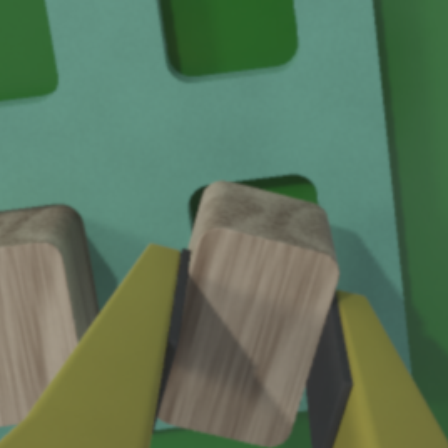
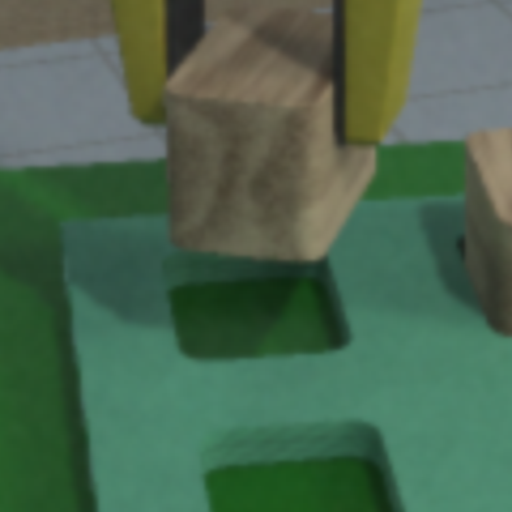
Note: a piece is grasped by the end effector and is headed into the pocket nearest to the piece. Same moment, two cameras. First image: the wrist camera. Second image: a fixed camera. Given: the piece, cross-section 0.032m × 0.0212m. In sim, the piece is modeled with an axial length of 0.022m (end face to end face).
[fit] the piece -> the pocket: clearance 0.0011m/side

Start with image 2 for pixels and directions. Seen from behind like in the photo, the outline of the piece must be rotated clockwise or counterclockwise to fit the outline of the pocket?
counterclockwise

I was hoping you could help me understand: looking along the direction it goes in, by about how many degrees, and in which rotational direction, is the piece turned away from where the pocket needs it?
23° clockwise

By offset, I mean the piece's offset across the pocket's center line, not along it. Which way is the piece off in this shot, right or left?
It's off to the right.

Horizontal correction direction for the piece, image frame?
left

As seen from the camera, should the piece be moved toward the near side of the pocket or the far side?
far

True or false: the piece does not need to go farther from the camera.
False

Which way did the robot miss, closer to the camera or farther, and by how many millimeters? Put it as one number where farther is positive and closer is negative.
-5 mm
